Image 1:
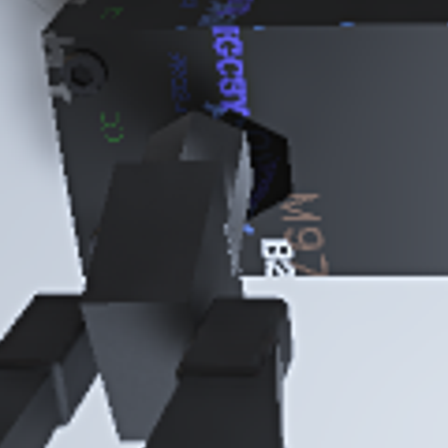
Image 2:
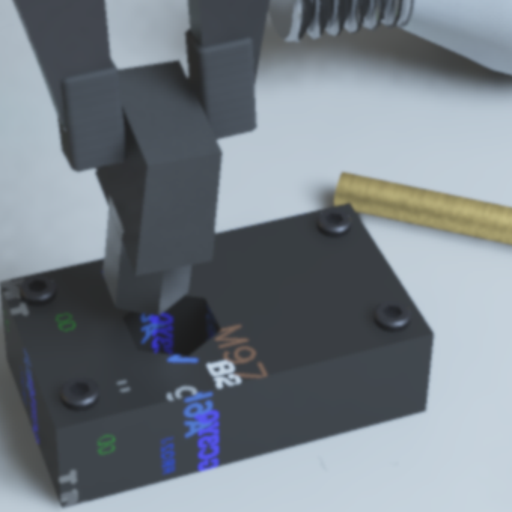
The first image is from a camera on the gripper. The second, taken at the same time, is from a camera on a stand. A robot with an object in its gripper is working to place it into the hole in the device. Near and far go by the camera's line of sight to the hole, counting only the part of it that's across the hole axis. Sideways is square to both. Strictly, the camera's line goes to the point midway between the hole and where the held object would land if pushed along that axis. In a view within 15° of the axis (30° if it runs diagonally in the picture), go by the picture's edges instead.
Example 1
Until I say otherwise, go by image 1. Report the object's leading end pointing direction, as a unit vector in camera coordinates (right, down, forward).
[-0.08, -0.58, 0.81]
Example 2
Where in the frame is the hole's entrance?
[236, 167]
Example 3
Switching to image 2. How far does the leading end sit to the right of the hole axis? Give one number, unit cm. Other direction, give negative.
-0.44
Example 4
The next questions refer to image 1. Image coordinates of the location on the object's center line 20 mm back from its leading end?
[179, 252]
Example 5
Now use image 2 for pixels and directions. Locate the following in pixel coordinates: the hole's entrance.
[171, 323]
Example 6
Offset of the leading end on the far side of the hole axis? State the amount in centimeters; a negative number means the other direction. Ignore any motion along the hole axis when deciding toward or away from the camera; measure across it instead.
+0.36
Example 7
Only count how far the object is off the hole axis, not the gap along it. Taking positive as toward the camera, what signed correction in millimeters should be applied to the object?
+3.6 mm
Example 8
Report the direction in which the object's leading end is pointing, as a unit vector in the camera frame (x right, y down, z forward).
[-0.13, 0.70, 0.70]
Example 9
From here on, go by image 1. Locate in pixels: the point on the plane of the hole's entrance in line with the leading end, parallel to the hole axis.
[210, 136]
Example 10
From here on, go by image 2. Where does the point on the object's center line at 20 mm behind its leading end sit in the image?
[153, 205]
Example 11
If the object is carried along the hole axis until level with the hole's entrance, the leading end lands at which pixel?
[145, 309]
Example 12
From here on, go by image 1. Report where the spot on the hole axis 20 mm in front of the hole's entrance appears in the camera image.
[207, 241]
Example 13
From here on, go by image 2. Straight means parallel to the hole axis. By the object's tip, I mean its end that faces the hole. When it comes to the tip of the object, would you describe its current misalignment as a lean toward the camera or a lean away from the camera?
Away
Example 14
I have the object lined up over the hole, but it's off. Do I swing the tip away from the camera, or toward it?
Toward the camera.
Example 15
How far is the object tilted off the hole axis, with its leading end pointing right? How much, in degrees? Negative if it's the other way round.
-5
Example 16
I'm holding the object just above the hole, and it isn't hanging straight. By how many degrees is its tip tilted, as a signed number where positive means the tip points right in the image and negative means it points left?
-5°
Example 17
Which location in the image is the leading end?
[145, 285]
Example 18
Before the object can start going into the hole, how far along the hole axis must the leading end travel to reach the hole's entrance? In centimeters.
0.56 cm
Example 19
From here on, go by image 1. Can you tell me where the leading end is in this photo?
[201, 154]
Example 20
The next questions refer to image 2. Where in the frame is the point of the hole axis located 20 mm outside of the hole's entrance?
[170, 233]
